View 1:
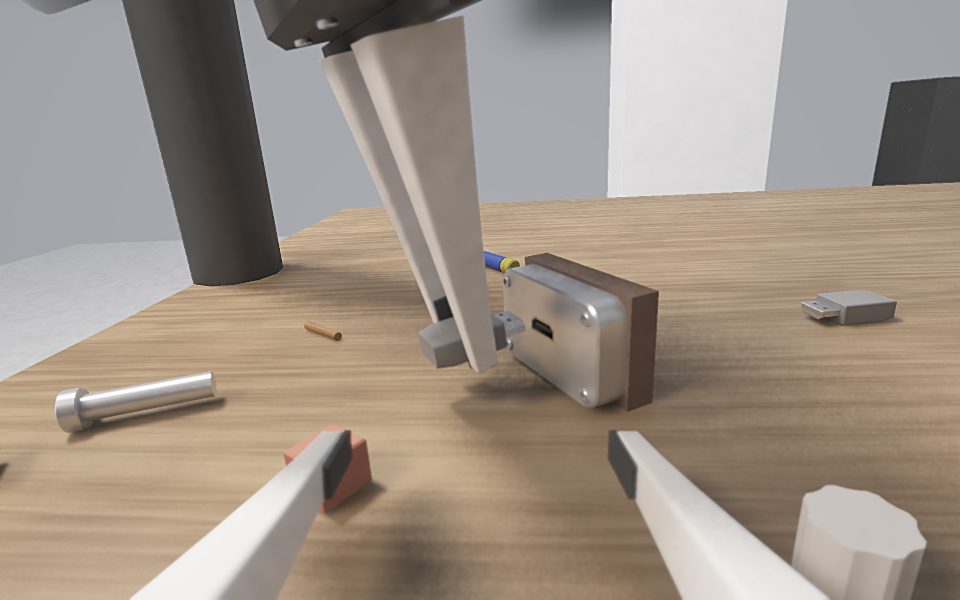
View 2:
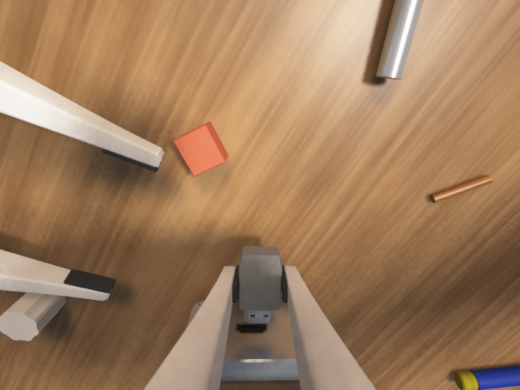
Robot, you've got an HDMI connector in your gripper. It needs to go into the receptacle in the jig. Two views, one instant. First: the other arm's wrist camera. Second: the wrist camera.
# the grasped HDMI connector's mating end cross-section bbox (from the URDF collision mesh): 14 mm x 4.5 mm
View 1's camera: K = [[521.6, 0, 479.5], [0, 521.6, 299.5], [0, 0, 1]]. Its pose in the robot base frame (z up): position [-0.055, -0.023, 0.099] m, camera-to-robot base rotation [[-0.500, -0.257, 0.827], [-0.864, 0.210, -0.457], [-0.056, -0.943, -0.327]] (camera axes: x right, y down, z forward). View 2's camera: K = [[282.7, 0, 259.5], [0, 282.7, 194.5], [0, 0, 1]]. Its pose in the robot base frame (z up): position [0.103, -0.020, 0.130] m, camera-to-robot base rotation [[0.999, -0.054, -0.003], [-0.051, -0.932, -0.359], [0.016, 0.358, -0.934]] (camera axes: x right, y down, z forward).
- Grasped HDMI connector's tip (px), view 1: x=515, y=319
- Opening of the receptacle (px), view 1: x=542, y=327
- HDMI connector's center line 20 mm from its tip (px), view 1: x=467, y=336
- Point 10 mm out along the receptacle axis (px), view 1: x=519, y=333
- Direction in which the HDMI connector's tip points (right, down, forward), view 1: [0.89, -0.29, 0.36]
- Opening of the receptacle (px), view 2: x=251, y=328
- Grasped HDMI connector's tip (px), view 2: x=259, y=320
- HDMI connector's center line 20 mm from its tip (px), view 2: x=259, y=282
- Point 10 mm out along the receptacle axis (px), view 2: x=251, y=312
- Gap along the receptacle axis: 9.4 mm
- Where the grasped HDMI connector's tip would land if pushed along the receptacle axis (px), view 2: x=259, y=335
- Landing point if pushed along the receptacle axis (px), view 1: x=536, y=314
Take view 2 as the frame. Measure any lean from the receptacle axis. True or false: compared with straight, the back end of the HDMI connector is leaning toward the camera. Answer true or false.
false
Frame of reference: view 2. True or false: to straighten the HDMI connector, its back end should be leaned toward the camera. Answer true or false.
true
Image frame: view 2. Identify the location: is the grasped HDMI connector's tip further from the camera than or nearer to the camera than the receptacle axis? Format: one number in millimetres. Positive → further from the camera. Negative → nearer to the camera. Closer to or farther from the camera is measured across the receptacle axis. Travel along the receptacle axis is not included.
-4.3
